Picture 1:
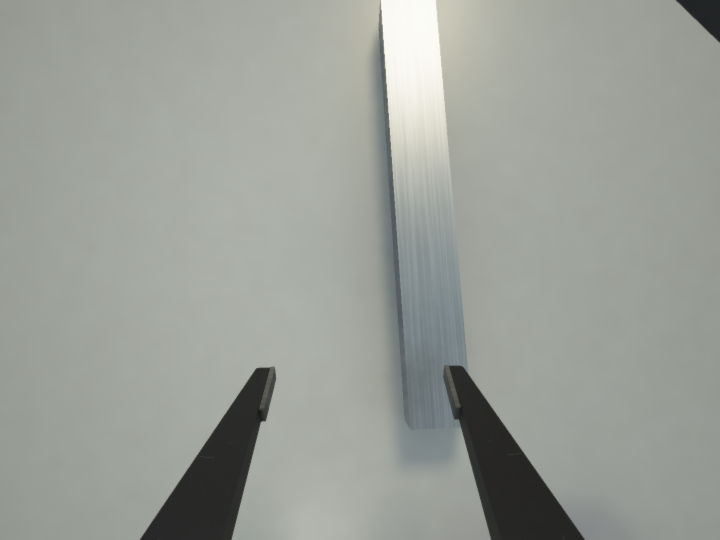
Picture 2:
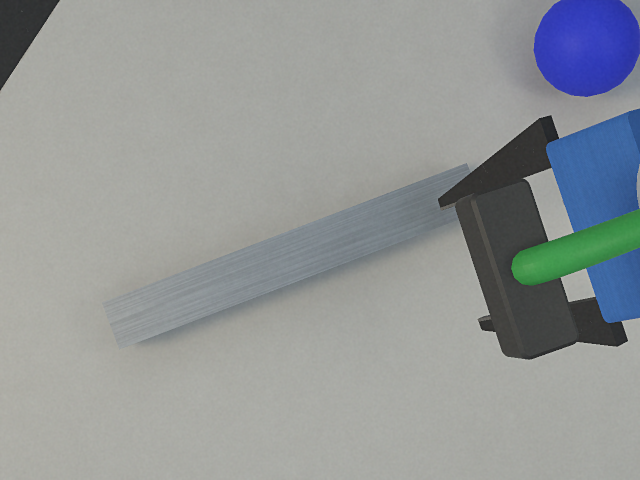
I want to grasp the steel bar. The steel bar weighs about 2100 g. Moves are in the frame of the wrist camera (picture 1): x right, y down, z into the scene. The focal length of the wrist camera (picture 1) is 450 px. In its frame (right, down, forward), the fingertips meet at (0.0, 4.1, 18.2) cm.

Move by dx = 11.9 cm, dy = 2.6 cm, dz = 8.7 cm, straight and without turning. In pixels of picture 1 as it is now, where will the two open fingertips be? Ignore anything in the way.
(501, 382) and (614, 381)

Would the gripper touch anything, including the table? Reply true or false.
true
